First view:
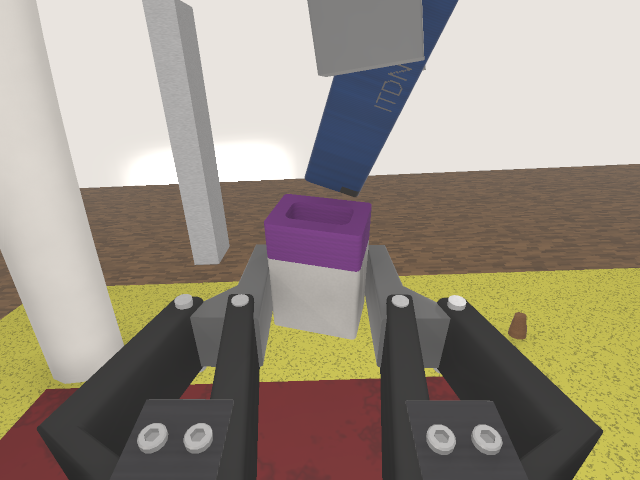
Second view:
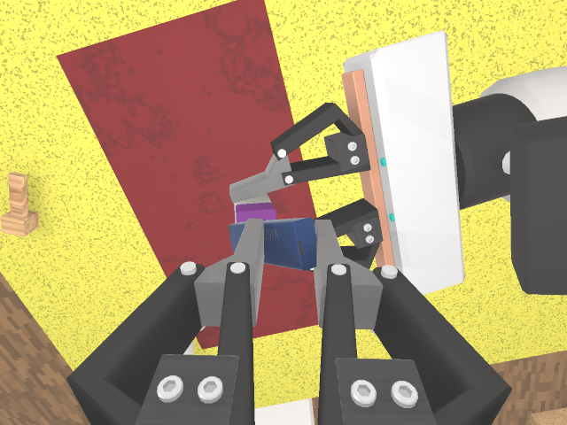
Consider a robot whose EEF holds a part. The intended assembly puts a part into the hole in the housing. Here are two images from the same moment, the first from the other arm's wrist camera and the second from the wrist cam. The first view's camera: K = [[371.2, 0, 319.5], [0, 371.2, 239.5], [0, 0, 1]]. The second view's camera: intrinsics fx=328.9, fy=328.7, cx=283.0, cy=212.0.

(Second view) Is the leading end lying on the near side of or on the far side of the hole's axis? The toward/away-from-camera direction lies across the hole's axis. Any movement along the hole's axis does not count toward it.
Near side
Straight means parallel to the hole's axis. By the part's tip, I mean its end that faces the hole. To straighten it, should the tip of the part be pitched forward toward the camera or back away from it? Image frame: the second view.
The tip should be pitched forward toward the camera.
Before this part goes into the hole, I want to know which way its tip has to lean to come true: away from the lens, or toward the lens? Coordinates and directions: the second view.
Toward the lens
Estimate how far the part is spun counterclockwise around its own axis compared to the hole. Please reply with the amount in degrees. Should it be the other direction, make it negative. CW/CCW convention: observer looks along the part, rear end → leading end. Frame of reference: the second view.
+3.9
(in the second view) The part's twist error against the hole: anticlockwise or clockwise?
The twist error is anticlockwise.
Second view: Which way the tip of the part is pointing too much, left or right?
It points too much to the left.
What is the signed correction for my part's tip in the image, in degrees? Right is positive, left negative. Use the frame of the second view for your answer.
24.1°
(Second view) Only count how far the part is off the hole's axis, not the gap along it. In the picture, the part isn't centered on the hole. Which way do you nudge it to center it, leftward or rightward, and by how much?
Rightward, 9.9 mm
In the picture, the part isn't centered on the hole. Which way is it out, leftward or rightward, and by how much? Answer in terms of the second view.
Leftward, 9.9 mm
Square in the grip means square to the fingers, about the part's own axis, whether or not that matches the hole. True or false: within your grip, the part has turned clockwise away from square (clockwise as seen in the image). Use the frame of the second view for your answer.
False
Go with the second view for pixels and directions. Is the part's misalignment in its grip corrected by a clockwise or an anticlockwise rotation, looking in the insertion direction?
Clockwise
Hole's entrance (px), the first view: (319, 212)
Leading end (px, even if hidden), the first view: (333, 179)
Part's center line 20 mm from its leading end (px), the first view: (351, 133)
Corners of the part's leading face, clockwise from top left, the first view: (311, 162), (360, 179), (356, 197), (304, 180)
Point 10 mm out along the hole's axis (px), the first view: (319, 182)
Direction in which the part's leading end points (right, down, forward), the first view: [-0.22, 0.49, 0.84]
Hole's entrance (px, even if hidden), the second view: (257, 236)
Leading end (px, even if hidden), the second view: (238, 240)
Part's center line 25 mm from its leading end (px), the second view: (261, 241)
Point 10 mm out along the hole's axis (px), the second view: (259, 244)
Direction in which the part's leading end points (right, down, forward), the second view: [-0.51, 0.05, 0.86]
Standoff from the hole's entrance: 6.7 mm
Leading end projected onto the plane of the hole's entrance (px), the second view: (238, 234)
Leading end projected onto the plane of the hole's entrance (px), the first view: (333, 198)
